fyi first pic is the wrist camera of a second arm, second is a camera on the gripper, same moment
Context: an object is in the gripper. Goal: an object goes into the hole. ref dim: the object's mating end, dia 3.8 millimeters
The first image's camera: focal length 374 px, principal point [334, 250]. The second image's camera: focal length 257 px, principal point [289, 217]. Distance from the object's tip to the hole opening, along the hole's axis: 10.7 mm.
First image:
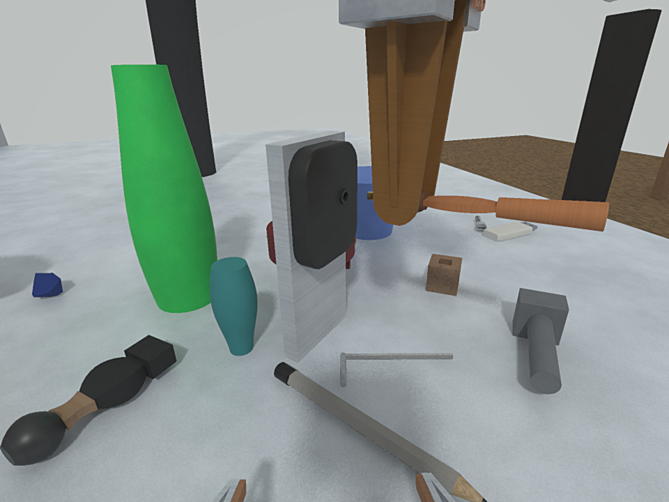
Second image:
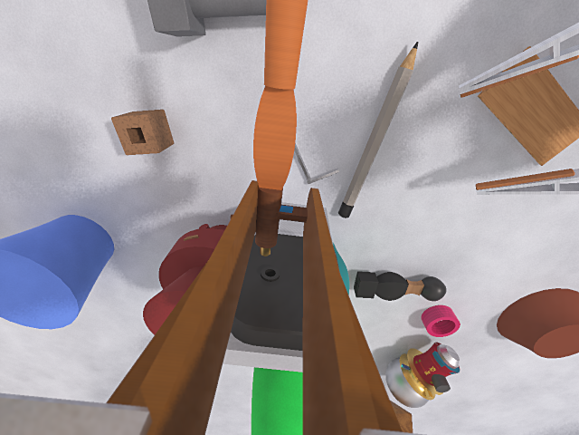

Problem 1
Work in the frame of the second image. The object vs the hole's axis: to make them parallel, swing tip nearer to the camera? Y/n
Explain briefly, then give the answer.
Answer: If it were straight, the object would be seen about 51° from end-on
It's seen about 48° from end-on
Its tail end leans 51 - 48 = 3° nearer to the camera, so its tip points further from the camera
Final answer: Yes
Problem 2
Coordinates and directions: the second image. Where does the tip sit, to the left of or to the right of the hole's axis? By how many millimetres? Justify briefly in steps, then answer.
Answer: Tip at [265, 252], hole at [270, 272]
Gap along the axis ≈ 10.7 mm
Pushed straight in, it lands at [263, 274]
Its miss has a component of 7.0 px to the left
Scale that way ≈ 2.54 px/mm
Offset = 7.0 / 2.54 = 2.8 mm
Final answer: Left, 2.8 mm
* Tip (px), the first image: [368, 195]
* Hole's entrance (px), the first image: [345, 196]
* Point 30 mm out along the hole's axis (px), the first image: [405, 206]
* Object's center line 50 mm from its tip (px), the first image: [482, 205]
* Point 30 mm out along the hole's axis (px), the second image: [277, 206]
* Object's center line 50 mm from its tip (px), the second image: [277, 110]
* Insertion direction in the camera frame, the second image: [-0.12, 0.85, 0.51]
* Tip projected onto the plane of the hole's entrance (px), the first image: [348, 192]
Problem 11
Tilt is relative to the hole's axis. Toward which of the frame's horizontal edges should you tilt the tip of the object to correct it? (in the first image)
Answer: Toward the top edge
